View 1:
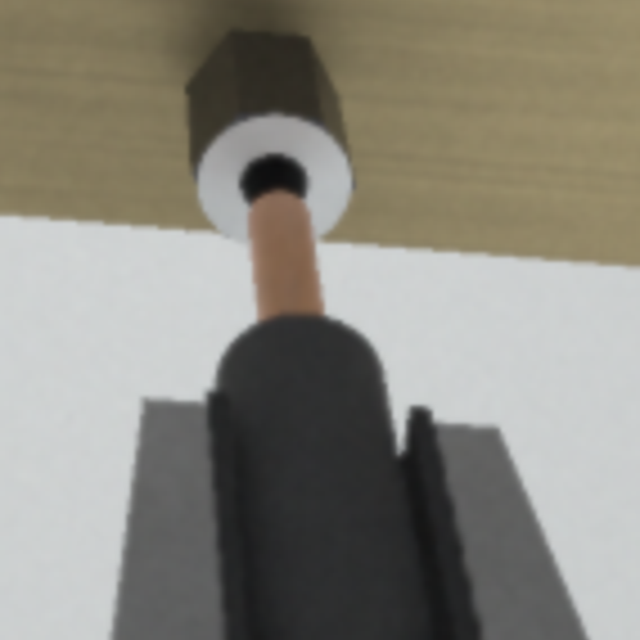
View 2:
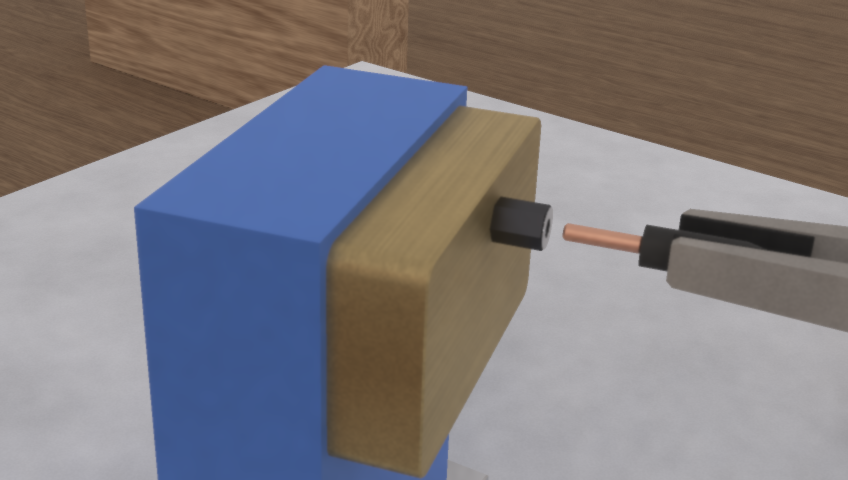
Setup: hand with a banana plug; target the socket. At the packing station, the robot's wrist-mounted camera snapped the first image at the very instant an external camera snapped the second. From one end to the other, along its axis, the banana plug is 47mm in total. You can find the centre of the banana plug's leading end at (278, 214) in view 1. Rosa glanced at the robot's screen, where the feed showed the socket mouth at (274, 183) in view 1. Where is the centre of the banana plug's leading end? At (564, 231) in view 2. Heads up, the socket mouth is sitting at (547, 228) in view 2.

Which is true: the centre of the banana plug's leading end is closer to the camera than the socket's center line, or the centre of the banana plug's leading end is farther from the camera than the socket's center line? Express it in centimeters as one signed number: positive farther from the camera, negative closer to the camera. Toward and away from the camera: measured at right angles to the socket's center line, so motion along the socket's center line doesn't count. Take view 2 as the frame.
0.00
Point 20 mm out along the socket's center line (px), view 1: (298, 366)
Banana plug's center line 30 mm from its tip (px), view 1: (317, 527)
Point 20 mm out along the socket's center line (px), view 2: (634, 243)
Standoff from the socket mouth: 0.39 cm
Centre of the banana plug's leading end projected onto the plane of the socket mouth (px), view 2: (547, 228)
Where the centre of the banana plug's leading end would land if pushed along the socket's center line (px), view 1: (274, 183)
